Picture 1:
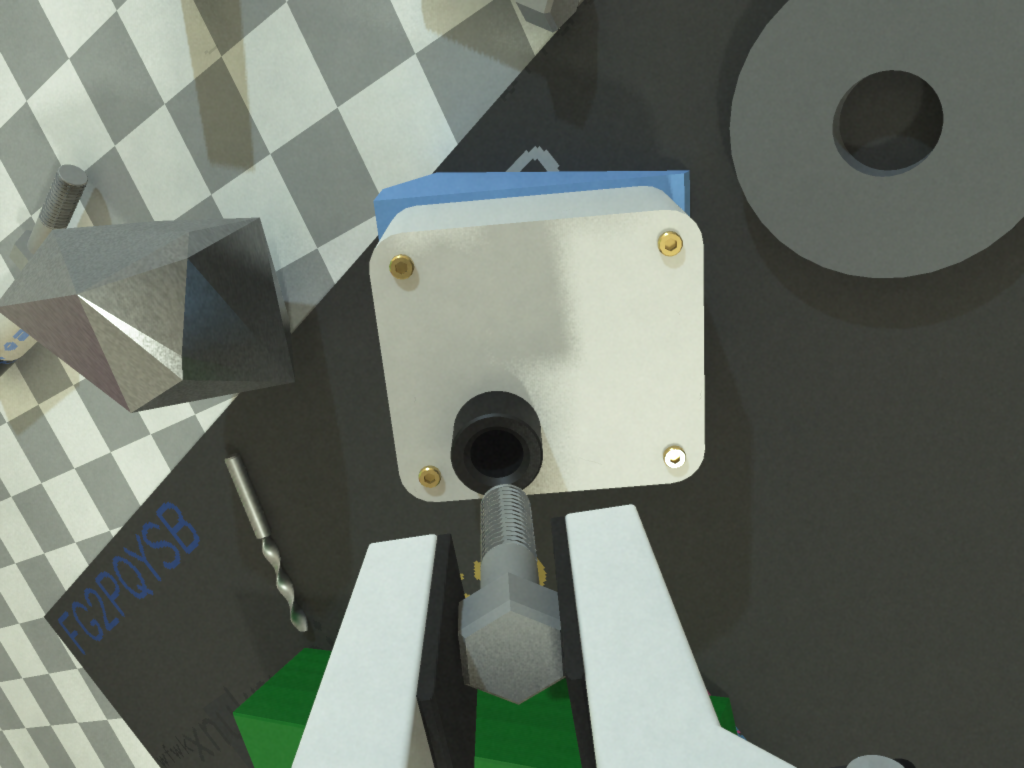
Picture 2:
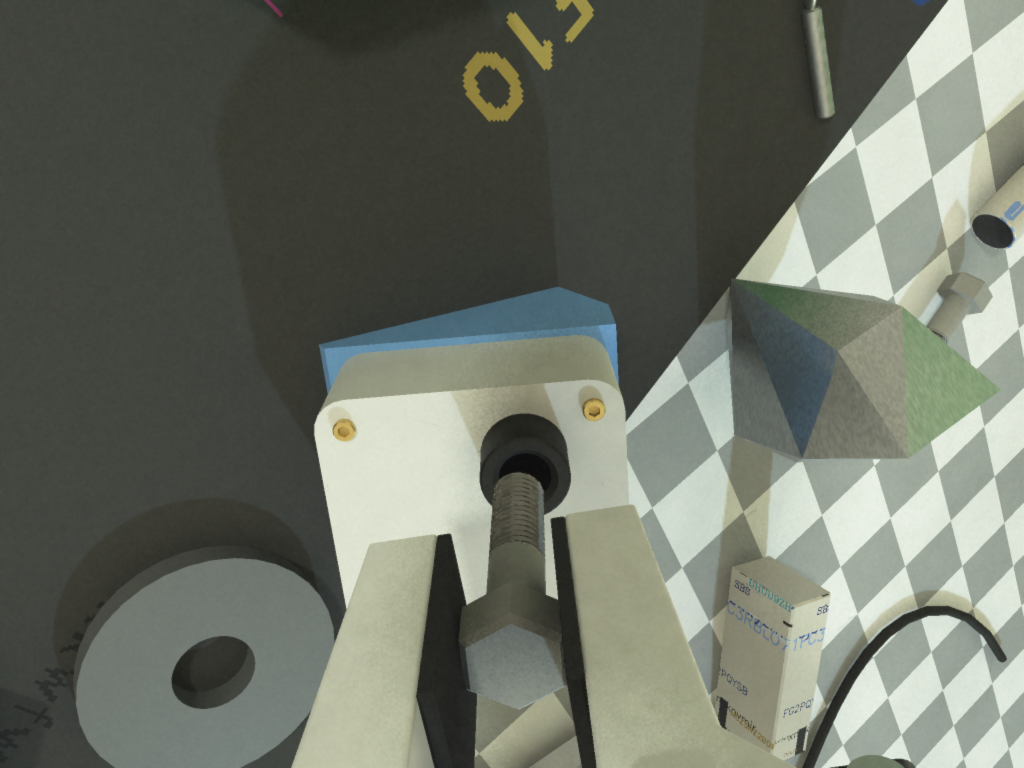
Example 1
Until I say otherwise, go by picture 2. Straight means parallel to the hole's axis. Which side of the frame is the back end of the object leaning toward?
Left
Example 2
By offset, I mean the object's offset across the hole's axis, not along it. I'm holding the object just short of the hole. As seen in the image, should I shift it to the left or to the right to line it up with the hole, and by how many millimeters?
To the right, 1.2 mm
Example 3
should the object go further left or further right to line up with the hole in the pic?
further right
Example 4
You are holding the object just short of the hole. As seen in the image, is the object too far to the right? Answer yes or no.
No
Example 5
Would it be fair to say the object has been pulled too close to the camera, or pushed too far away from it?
pulled
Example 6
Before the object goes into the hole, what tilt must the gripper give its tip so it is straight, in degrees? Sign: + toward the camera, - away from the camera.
-3°
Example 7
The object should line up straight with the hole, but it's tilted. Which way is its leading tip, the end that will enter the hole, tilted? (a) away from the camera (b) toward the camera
b
